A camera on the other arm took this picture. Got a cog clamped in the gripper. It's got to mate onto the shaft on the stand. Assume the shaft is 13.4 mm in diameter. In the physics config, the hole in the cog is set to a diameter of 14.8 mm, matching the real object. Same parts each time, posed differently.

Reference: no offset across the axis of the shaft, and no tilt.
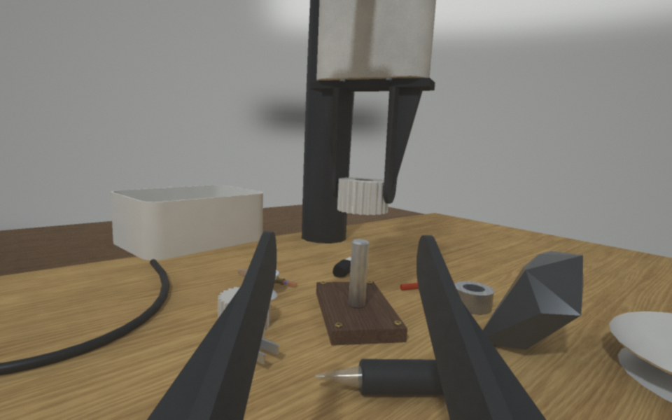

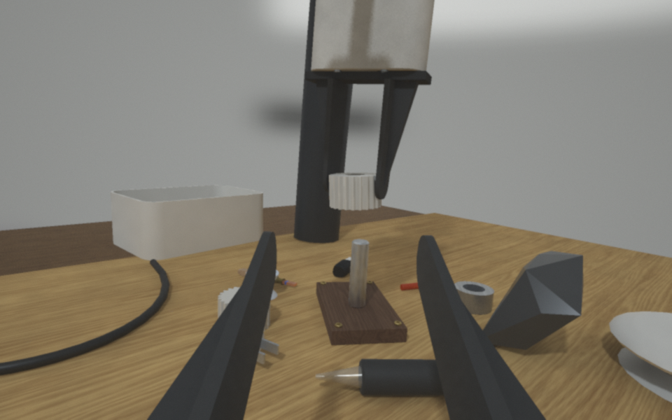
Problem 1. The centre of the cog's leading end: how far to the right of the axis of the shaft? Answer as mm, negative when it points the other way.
-5
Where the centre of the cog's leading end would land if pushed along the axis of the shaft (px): (353, 242)
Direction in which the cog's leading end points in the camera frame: [0.02, 0.98, 0.18]

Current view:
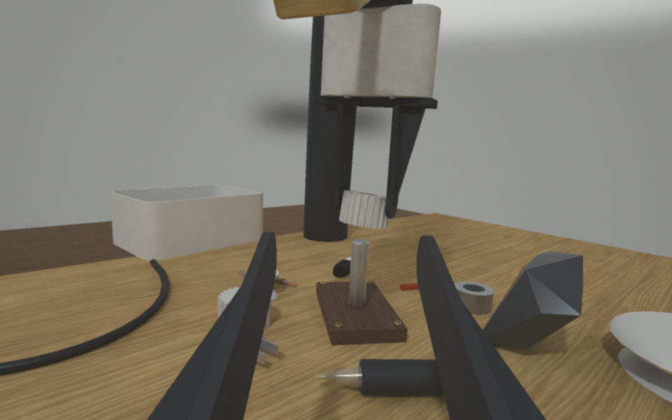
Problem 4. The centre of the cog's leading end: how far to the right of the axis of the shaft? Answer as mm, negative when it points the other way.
1
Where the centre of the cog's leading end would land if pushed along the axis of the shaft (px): (362, 239)
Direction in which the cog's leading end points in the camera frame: [-0.15, 0.98, 0.12]

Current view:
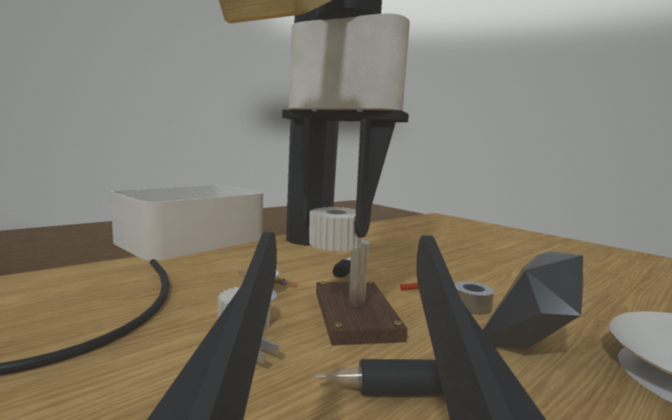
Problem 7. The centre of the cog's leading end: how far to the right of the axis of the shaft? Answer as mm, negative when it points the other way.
-19
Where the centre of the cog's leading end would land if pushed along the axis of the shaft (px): (335, 244)
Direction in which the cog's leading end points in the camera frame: [-0.03, 0.98, 0.21]

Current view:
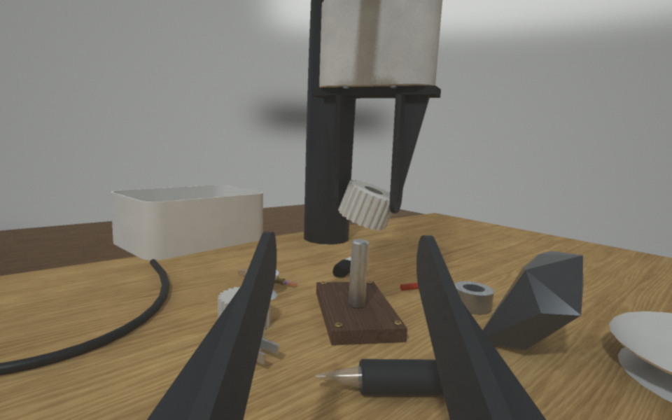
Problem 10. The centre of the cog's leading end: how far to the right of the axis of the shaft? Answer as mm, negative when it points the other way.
0
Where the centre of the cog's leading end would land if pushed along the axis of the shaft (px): (360, 242)
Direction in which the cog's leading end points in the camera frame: [-0.35, 0.89, 0.29]

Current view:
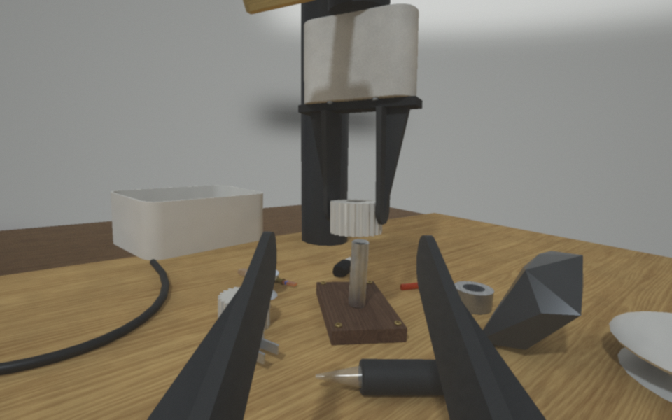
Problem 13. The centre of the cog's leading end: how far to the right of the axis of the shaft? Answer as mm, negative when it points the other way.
-4
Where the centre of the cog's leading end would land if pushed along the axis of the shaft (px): (355, 243)
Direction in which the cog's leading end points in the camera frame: [-0.01, 0.99, 0.11]
